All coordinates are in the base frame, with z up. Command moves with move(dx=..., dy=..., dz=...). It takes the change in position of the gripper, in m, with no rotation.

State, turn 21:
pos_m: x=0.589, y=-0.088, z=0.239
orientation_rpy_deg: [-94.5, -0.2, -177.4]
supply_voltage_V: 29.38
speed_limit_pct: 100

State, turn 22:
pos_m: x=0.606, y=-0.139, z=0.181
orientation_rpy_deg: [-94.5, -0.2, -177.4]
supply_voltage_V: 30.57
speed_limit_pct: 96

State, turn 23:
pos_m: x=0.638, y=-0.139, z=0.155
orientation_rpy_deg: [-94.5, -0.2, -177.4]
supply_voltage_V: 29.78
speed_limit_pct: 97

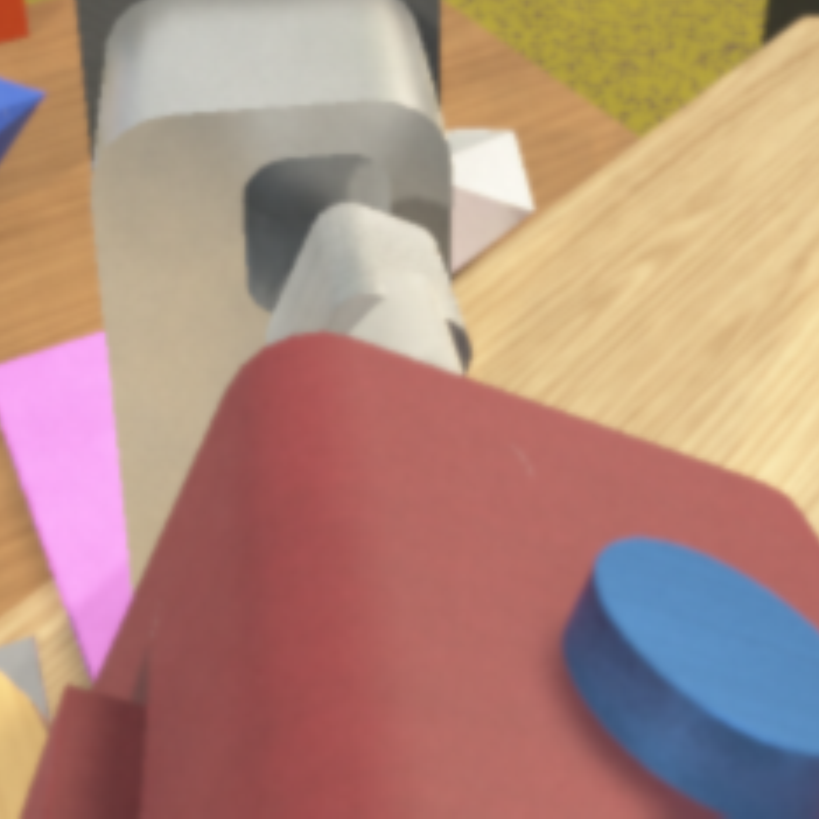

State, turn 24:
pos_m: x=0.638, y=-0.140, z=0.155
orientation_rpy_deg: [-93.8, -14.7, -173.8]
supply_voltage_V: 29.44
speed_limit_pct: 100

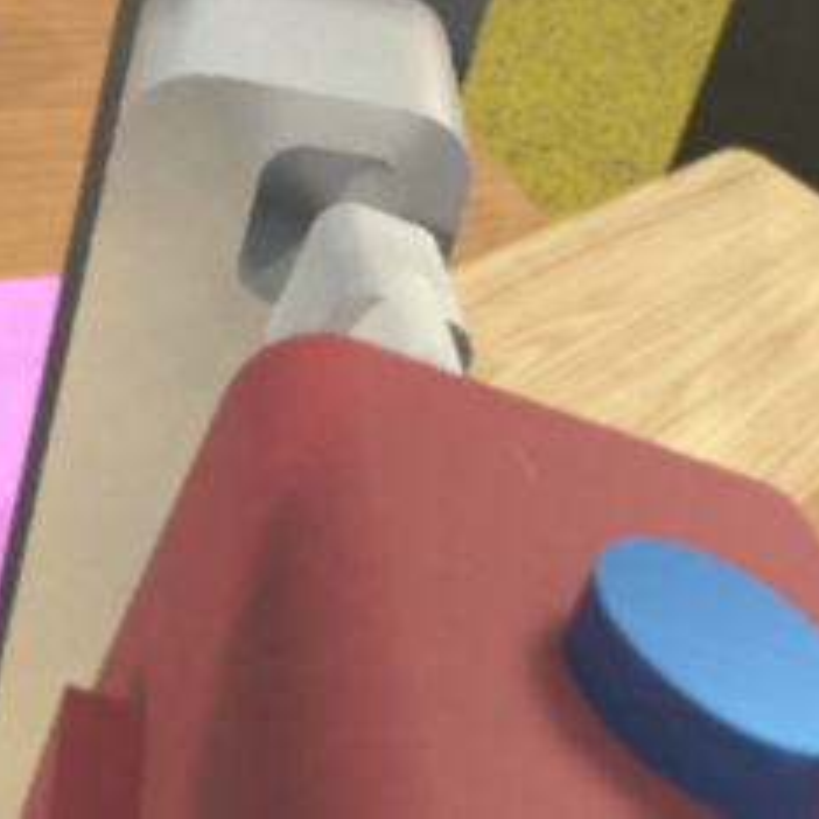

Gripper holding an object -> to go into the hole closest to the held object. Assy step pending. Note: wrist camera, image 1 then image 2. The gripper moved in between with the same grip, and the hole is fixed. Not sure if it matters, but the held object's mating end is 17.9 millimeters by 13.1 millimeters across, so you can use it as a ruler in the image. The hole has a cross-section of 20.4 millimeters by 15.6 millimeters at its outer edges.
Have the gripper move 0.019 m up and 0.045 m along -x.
move(dx=-0.045, dy=0.000, dz=0.019)

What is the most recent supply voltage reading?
29.44 V
